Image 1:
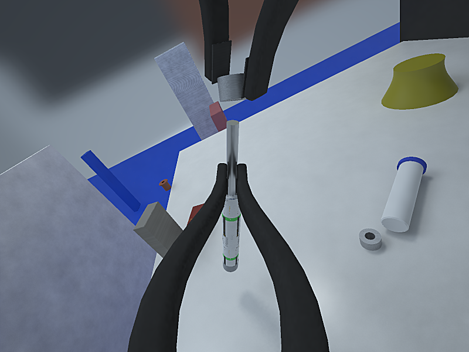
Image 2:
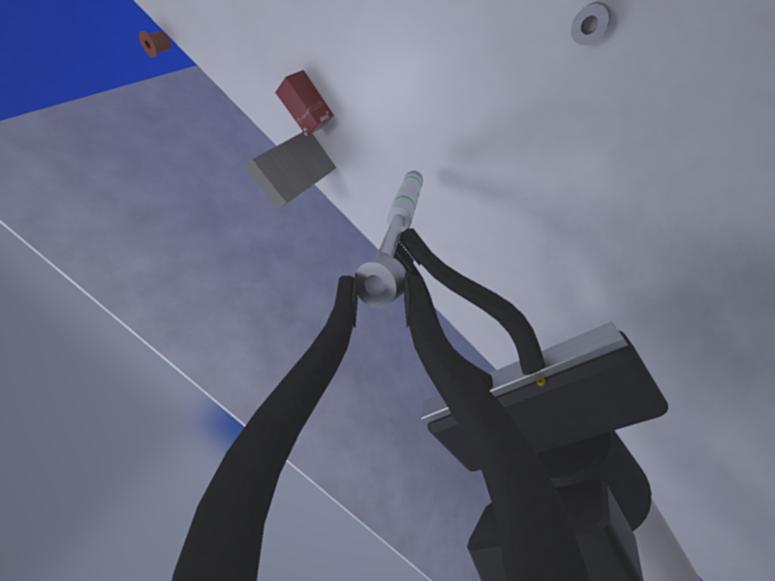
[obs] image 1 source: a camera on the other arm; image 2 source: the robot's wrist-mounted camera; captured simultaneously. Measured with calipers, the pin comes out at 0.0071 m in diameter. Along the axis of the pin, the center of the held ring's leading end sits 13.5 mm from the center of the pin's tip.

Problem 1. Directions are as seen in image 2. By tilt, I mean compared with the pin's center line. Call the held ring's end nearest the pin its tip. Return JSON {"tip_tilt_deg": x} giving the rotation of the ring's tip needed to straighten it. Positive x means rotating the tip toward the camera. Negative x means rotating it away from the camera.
{"tip_tilt_deg": 5}
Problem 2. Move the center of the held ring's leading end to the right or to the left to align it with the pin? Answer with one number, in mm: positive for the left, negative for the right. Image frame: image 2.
4.0
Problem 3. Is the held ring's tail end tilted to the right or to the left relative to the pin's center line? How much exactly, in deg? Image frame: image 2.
20° left
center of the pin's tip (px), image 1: x=232, y=122
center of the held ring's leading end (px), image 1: x=237, y=99
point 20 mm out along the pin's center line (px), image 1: x=233, y=84
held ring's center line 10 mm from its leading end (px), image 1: x=235, y=78
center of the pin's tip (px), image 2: x=383, y=259
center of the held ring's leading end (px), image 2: x=387, y=277
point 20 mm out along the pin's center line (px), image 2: x=374, y=282
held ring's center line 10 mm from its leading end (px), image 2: x=375, y=285
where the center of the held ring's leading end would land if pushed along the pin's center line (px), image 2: x=392, y=263
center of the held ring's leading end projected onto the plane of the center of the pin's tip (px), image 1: x=236, y=125
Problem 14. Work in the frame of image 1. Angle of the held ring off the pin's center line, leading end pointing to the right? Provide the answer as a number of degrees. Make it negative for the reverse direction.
7
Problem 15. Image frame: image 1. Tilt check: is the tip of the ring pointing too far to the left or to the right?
right
